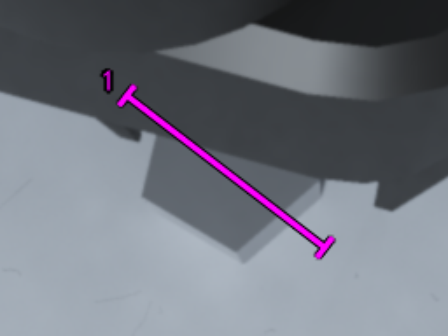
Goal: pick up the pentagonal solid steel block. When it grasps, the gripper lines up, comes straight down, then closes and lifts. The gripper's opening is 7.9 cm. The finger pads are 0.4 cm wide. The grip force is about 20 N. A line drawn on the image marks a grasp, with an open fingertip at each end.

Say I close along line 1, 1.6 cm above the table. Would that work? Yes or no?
Yes
